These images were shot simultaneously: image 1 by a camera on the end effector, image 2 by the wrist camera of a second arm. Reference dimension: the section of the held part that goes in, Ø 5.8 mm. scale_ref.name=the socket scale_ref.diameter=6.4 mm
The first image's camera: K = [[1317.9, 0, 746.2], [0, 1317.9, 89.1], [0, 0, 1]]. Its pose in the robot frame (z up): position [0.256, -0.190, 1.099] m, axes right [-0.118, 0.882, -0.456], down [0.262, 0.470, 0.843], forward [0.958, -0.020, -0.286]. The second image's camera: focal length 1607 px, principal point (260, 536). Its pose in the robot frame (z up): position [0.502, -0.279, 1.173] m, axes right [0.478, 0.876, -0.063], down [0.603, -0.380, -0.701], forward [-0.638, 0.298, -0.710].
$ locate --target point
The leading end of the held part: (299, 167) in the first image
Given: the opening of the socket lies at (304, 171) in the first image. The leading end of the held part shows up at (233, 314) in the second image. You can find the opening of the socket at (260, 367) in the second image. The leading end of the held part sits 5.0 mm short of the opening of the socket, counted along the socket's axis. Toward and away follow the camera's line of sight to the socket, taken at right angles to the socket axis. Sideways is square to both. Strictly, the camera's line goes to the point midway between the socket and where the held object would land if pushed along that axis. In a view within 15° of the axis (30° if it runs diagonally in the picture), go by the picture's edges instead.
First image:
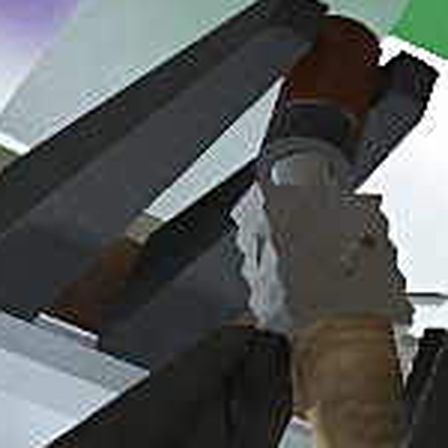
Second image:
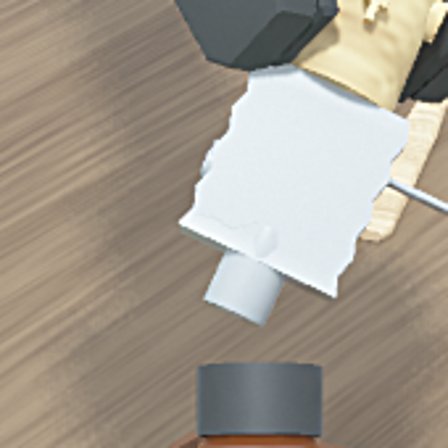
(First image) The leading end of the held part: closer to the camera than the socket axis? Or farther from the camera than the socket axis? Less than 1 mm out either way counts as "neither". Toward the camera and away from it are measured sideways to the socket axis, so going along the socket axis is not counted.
closer
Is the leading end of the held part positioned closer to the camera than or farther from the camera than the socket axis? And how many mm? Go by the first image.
closer, 5.4 mm
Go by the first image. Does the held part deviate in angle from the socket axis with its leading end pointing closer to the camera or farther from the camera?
closer
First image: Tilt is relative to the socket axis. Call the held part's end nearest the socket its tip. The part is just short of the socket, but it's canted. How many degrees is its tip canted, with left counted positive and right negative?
+23°
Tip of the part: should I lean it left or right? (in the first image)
Right.
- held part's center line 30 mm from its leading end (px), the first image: (361, 419)
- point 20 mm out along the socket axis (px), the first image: (266, 305)
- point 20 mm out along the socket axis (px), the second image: (260, 128)
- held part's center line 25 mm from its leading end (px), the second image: (355, 51)
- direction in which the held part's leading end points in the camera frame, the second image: [-0.42, 0.91, 0.04]
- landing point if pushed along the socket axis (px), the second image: (233, 371)
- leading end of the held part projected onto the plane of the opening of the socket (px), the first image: (308, 136)
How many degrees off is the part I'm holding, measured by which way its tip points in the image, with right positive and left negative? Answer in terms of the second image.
-25°
